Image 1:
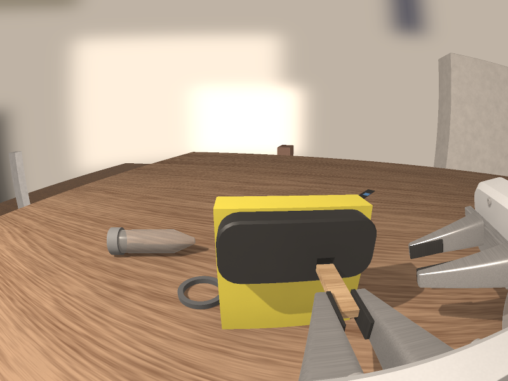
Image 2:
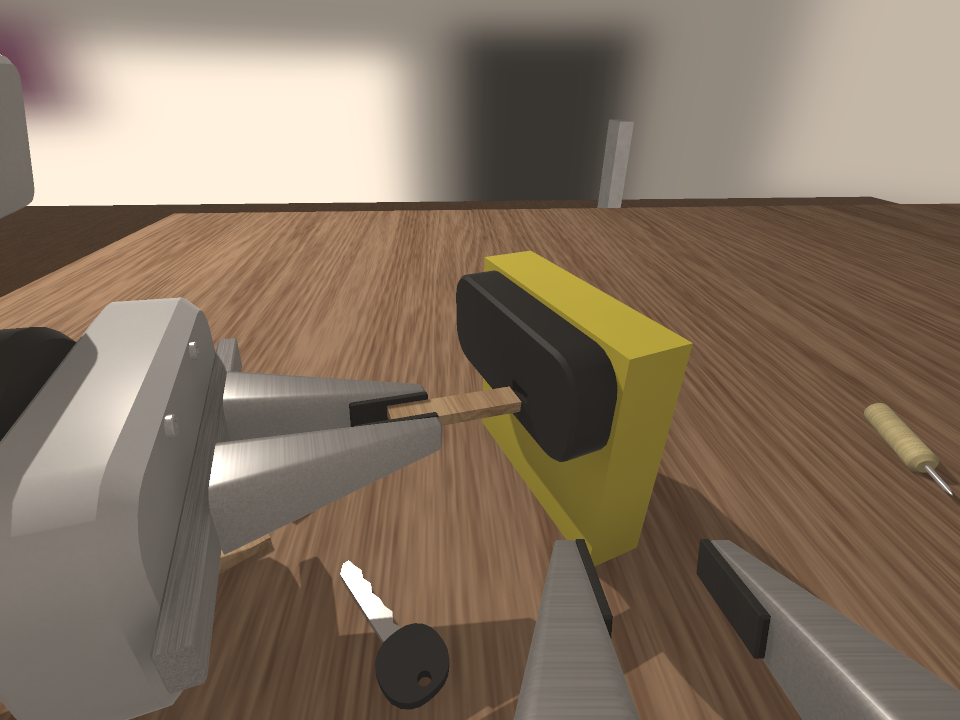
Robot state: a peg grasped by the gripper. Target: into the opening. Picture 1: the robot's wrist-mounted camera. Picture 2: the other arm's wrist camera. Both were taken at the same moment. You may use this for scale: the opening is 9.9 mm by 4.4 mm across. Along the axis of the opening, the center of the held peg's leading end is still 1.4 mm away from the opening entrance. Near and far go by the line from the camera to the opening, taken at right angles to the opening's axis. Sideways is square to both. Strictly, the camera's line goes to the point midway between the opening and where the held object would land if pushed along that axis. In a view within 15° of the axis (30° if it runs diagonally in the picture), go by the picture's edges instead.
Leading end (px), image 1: (324, 267)
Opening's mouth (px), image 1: (325, 261)
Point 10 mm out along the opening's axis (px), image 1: (331, 271)
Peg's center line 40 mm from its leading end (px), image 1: (347, 312)
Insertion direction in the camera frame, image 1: [-0.05, -0.27, 0.96]
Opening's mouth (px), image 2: (519, 391)
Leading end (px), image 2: (514, 398)
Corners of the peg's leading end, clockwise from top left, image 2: (509, 386), (521, 401), (520, 411), (508, 395)
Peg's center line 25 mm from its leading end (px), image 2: (442, 411)
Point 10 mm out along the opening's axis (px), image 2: (492, 398)
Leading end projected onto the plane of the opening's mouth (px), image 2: (518, 397)
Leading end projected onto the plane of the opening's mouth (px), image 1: (323, 266)
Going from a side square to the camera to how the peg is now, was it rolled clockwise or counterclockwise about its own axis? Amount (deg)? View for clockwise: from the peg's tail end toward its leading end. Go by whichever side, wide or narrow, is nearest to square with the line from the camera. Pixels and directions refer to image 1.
Clockwise, 28.9°
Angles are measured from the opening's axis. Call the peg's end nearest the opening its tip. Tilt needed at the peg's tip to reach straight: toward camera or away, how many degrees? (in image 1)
Toward, 4.9°
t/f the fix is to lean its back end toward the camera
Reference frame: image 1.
false
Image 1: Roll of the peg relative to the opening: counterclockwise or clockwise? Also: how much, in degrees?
0.0°
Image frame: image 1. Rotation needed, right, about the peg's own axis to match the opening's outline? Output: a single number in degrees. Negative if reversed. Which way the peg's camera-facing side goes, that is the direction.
0.0
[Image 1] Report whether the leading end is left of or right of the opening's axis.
Left
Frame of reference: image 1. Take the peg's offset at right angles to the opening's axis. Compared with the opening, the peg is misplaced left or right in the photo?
Left
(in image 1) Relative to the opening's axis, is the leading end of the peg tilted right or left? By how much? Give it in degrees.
Right, 0.6°
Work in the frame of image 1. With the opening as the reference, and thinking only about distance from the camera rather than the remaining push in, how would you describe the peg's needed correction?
Closer to the camera
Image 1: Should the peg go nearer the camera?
Yes
